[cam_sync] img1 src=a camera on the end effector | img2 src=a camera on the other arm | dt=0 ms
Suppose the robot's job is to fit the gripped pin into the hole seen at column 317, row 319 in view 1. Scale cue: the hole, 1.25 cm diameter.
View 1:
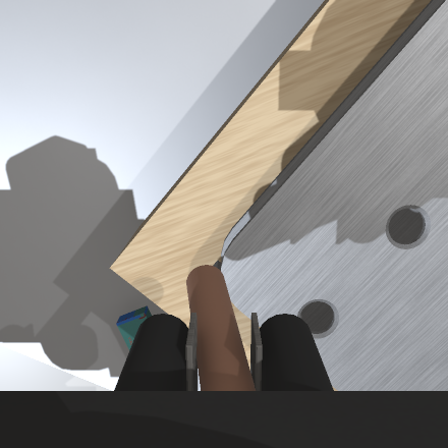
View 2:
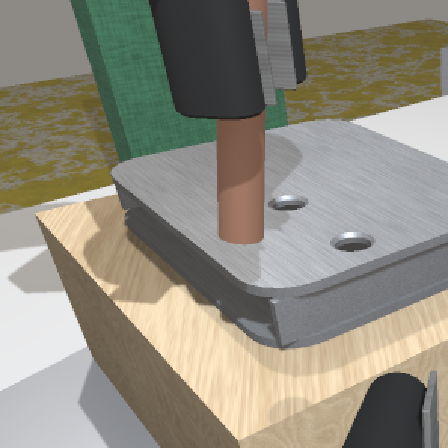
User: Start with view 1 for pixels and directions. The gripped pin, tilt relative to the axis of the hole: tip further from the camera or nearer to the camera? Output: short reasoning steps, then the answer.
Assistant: If it were straight, the gripped pin would be seen about 17° from end-on
It's seen about 26° from end-on
Its tail end leans 26 - 17 = 9° further from the camera, so its tip points nearer to the camera
So: nearer
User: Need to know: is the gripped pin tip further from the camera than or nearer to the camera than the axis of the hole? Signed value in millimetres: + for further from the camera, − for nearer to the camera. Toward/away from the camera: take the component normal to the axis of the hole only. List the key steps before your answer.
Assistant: View 1: tip at (205, 282), hole at (317, 319)
View 2: tip at (241, 236), hole at (352, 241)
Let g be the gap along the axis, d the offset away from view 1's camera, and s the offset to the right in view 1
s ≈ -34.0 mm
In view 1 it looks -24.3 mm out along the axis: 0.39 g + 0.9 d + 0.2 s = -24.3
In view 2 it looks 3.6 mm out along the axis: 0.9 g - 0.04 d + 0.43 s = 3.6
Solving: g = 19.0 mm, d = -27.7 mm
So: -27.7
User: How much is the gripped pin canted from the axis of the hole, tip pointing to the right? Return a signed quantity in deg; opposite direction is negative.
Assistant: -5
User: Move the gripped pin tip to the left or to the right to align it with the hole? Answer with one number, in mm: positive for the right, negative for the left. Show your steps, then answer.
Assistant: Tip at (205, 282), hole at (317, 319)
Gap along the axis ≈ 19.1 mm
Pushed straight in, it lands at (207, 266)
Its miss has a component of 96.9 px to the left
Scale that way ≈ 2.85 px/mm
Offset = 96.9 / 2.85 = 34.0 mm
So: 34.0
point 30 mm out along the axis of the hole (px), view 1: (333, 354)
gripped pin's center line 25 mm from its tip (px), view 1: (213, 322)
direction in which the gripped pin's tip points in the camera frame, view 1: [-0.12, -0.47, 0.88]
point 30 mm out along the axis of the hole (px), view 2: (344, 155)
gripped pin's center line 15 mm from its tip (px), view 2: (241, 184)
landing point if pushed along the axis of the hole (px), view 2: (253, 294)
